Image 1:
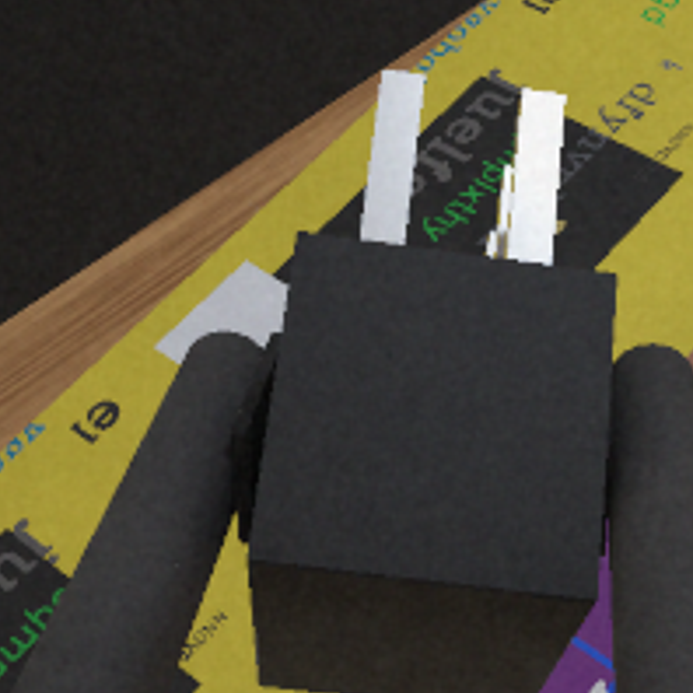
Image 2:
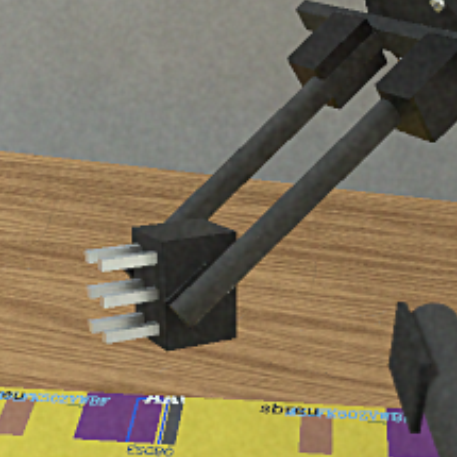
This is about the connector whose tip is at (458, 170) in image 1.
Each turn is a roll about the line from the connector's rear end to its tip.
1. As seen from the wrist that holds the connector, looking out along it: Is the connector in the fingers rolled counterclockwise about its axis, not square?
no

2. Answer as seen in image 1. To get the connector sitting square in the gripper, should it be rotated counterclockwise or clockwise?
counterclockwise

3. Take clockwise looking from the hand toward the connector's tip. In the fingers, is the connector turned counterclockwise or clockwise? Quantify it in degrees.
8° clockwise
